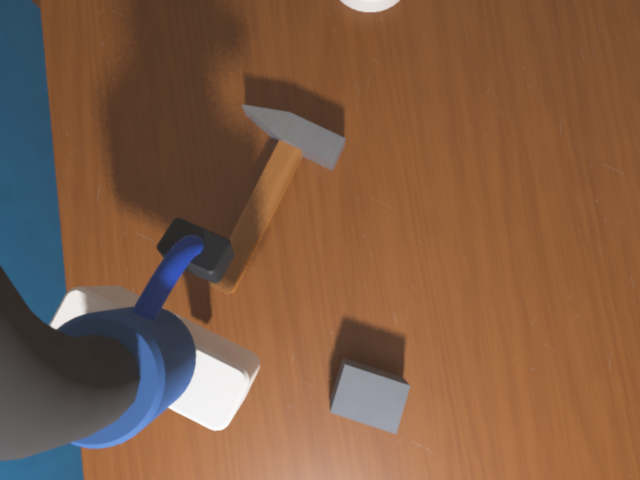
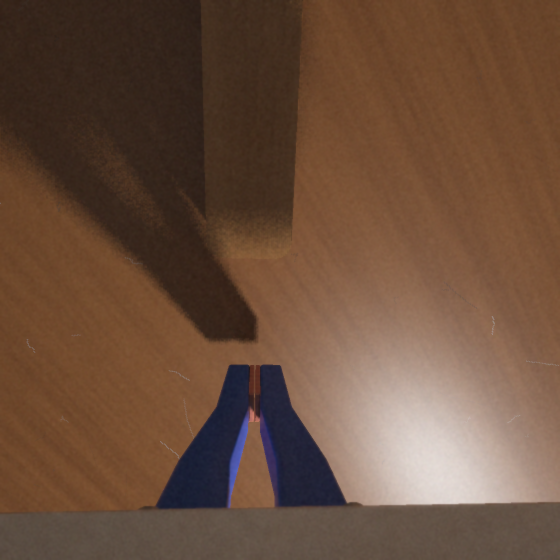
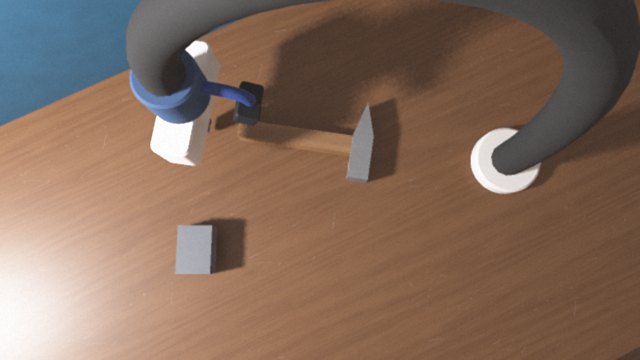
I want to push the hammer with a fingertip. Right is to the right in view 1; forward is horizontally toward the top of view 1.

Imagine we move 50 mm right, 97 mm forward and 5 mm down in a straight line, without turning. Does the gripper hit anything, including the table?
Yes
